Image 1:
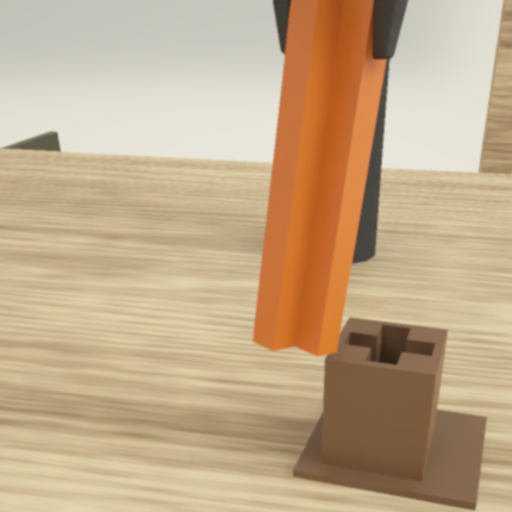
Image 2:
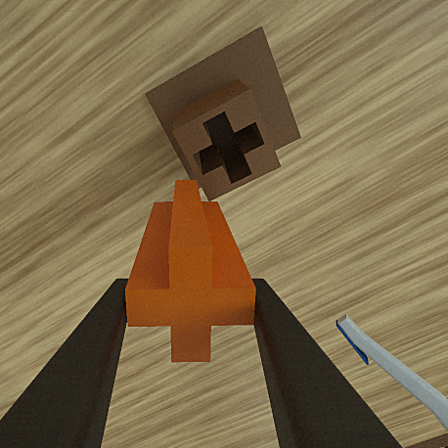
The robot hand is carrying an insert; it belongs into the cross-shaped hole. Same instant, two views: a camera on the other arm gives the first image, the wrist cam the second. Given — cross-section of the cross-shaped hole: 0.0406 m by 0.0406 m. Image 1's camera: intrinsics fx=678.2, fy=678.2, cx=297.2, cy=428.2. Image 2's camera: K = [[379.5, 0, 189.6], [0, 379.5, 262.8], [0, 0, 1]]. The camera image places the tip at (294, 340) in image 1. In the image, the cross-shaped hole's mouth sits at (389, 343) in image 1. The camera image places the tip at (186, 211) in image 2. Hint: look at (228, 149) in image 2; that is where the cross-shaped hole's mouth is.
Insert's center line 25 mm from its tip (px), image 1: (302, 284)
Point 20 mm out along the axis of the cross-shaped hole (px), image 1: (392, 302)
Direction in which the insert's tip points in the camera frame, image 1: [-0.14, 0.90, 0.42]
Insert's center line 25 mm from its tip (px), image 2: (186, 221)
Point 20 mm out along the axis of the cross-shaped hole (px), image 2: (232, 159)
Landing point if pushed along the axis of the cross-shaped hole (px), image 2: (185, 208)
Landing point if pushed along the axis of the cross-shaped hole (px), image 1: (294, 351)
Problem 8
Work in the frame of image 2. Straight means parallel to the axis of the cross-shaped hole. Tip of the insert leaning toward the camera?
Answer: No
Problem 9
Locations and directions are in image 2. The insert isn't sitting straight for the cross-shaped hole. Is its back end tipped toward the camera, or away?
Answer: Toward
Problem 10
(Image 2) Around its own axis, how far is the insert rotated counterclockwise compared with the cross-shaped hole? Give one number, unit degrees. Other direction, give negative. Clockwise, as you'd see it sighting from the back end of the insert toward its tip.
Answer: -27.2
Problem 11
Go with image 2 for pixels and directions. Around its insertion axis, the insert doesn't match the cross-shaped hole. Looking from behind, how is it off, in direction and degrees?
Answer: Clockwise by 27.2°
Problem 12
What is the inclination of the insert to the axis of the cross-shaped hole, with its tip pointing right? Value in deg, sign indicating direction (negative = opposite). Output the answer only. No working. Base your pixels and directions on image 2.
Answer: -2.0
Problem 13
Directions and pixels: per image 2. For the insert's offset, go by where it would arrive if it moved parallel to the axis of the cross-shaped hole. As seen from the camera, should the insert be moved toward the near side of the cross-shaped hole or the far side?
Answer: near
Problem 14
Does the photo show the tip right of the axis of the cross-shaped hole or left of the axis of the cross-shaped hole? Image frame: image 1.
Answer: Left
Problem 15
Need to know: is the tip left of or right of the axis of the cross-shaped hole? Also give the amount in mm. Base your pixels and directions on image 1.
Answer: 42.9 mm left
